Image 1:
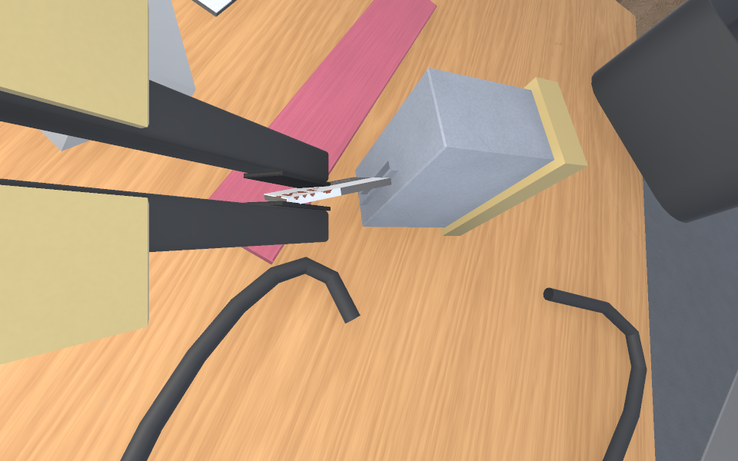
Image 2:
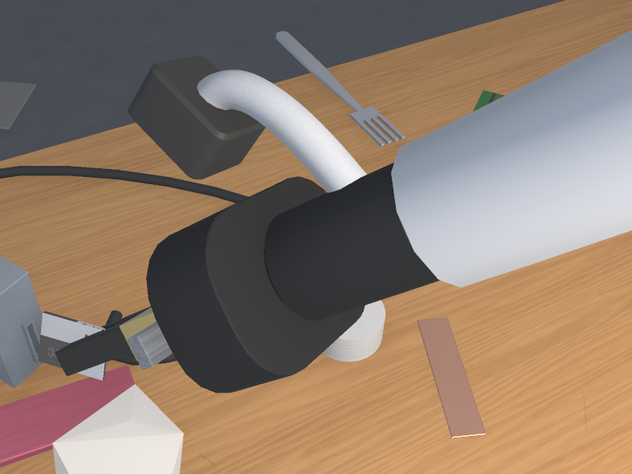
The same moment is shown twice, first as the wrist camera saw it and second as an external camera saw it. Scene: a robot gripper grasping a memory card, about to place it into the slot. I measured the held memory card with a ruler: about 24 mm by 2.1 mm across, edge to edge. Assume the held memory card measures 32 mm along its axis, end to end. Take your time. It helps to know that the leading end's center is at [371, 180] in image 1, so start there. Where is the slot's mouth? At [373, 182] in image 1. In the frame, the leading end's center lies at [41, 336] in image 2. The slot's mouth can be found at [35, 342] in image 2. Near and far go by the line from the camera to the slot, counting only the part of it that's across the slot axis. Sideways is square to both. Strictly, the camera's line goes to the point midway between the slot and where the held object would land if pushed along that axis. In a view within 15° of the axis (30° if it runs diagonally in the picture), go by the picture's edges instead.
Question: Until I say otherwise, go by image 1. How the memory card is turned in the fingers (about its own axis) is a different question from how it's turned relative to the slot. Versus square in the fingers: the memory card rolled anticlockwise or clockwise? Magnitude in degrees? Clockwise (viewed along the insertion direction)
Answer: 8° clockwise
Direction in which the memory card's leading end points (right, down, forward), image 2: [-0.95, -0.24, 0.18]
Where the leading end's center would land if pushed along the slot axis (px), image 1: [379, 181]
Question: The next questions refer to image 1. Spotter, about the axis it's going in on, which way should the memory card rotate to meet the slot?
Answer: Counterclockwise
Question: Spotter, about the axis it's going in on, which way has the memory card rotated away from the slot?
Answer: Clockwise
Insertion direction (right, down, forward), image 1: [0.92, 0.01, 0.40]
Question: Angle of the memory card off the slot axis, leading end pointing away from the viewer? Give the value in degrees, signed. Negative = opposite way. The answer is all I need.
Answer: 7
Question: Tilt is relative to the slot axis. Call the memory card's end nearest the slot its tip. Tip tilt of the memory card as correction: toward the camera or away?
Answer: As correction, the tip should be tilted 7° toward the camera.
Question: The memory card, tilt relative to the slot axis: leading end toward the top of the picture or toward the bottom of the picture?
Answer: Up
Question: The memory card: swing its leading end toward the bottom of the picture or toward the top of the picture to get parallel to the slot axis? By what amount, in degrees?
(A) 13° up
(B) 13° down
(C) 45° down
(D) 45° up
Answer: B
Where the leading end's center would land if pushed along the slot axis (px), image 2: [36, 333]
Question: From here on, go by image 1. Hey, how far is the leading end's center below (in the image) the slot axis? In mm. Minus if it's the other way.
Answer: -0.5
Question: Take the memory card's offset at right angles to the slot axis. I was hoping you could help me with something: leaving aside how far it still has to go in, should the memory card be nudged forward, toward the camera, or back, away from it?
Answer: back
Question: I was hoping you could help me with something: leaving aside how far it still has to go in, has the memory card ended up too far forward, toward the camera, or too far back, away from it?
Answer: forward
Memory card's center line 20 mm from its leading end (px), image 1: [313, 191]
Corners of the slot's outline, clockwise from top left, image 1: [388, 160], [389, 168], [361, 201], [360, 194]
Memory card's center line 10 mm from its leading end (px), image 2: [61, 342]
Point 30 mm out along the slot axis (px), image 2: [85, 372]
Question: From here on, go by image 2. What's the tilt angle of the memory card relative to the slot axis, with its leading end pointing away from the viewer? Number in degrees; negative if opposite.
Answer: -6
